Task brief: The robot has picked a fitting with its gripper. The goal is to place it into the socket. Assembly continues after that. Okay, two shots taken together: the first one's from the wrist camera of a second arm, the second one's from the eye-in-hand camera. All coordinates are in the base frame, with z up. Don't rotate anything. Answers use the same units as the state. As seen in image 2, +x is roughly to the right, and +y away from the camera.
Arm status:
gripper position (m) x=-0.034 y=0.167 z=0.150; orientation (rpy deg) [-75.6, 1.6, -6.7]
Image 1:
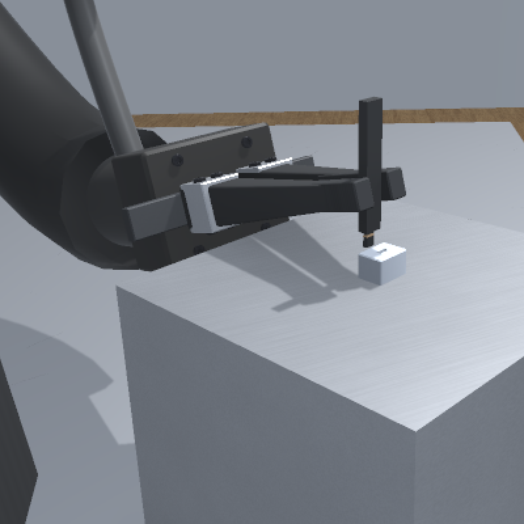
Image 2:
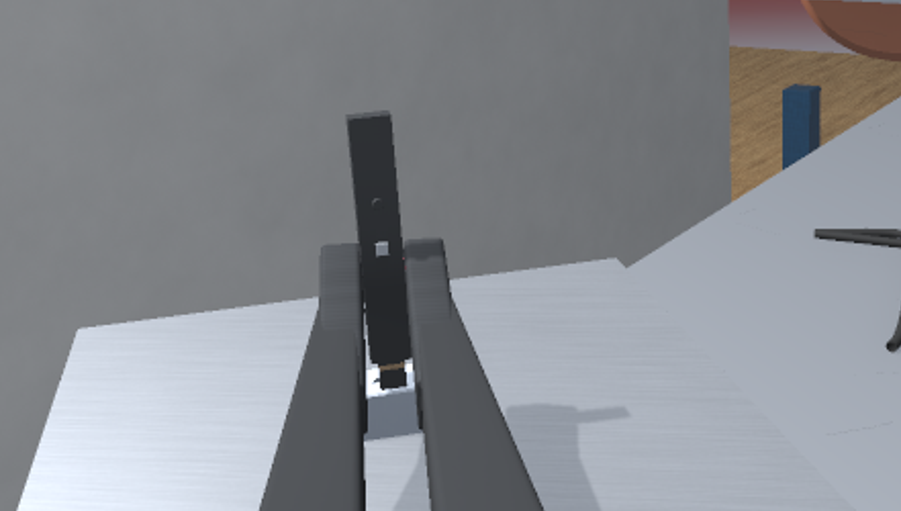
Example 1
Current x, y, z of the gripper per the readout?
x=-0.034 y=0.167 z=0.150
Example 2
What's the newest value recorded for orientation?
[-75.6, 1.6, -6.7]
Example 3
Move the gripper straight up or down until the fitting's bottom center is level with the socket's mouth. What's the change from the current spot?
x=0.000 y=0.000 z=-0.001
